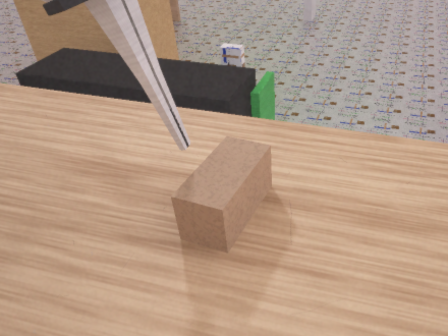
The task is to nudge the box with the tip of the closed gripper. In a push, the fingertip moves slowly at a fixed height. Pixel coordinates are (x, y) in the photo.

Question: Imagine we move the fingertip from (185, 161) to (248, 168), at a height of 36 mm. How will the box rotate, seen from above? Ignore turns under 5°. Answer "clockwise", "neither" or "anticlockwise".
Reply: clockwise
